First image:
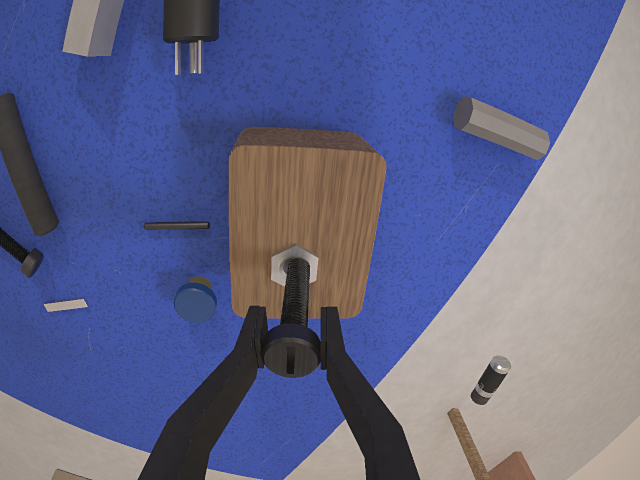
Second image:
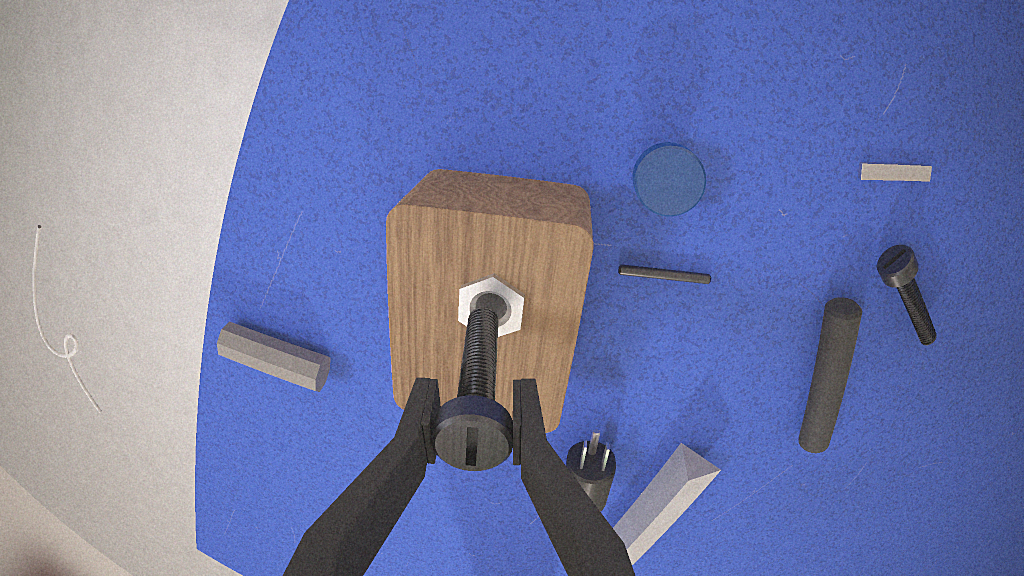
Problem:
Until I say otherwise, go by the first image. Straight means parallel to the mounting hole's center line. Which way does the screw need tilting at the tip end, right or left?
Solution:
Left

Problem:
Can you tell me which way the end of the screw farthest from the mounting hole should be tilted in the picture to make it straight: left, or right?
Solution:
Right

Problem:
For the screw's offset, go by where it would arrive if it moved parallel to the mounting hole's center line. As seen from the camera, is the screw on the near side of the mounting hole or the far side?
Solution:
near

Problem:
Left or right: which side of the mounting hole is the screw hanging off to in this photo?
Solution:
right

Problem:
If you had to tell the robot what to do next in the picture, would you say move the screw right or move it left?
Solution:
I'd say move it left.
